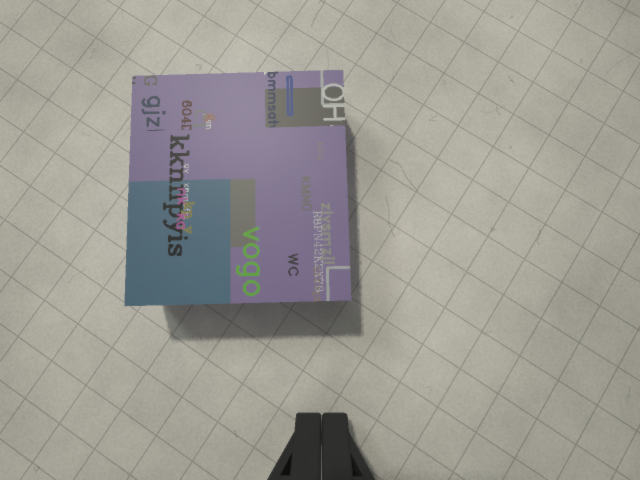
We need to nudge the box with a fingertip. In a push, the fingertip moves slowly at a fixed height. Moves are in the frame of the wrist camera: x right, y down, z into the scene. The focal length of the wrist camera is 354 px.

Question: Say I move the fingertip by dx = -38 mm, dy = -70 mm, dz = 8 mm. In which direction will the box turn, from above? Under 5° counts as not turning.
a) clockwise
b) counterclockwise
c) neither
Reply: a
